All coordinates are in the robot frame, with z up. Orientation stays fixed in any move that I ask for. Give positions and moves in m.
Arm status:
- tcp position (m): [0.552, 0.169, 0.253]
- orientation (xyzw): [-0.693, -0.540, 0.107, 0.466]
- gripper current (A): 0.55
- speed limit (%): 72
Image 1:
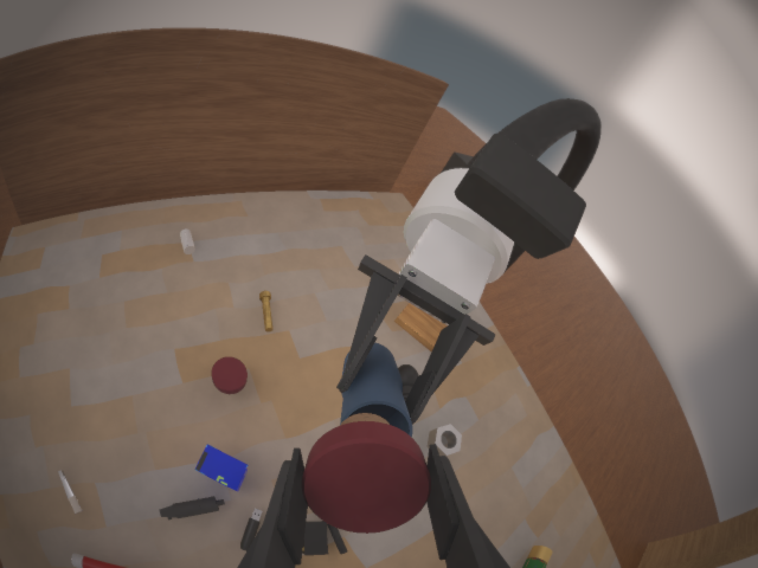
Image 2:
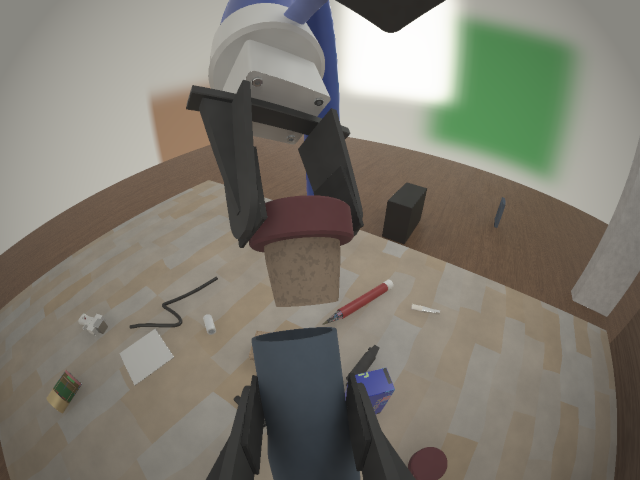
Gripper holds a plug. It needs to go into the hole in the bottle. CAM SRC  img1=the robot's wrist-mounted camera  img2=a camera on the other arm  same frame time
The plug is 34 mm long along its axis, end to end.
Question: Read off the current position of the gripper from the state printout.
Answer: [0.552, 0.169, 0.253]
